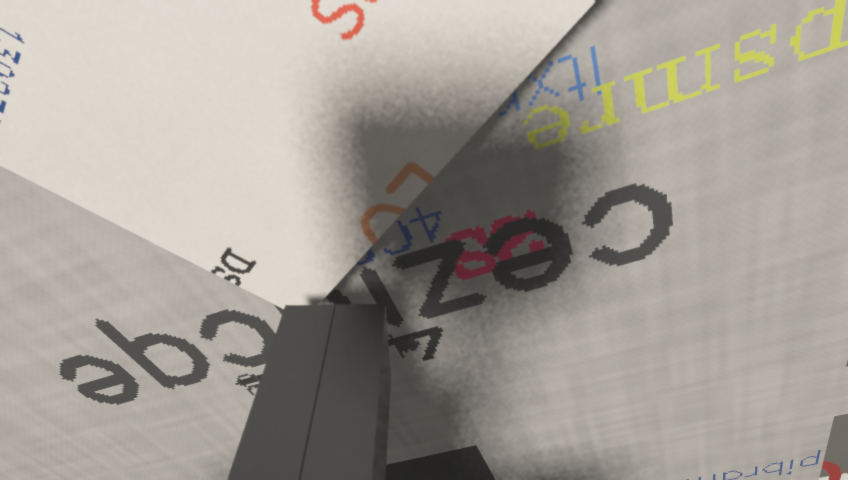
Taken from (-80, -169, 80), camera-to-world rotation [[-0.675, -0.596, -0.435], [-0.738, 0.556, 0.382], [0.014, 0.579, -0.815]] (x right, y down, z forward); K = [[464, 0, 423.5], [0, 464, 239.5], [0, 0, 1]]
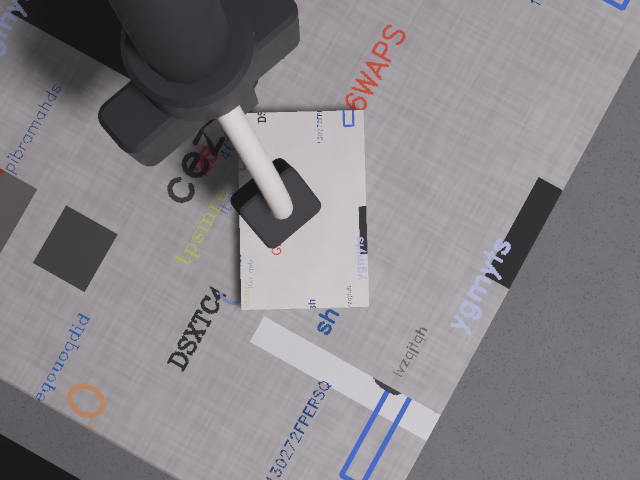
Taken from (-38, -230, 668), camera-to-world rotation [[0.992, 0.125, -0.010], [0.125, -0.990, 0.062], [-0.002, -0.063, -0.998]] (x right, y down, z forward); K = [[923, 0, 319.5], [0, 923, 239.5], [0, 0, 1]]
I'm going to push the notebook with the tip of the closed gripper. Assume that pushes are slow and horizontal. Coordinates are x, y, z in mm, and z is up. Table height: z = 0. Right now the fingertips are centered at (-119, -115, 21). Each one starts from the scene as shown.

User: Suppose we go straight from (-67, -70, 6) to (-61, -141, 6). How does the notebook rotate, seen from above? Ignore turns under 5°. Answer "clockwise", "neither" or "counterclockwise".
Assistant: neither

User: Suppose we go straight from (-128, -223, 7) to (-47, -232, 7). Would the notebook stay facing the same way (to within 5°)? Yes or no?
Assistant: No

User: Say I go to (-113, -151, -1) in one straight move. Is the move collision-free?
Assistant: No.
